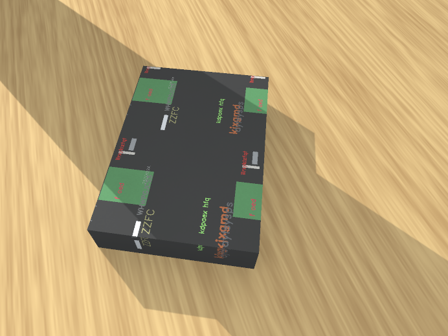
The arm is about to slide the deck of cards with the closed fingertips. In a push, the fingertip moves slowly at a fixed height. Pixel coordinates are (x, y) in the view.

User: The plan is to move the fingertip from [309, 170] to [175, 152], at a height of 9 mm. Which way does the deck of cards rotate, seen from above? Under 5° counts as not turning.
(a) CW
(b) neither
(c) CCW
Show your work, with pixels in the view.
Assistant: In the view, it goes mostly left.
The center of mass is at [191, 154].
The push's line passes through the center of mass.
Pushing left, through the center of mass, slides it with almost no turn.
Answer: b
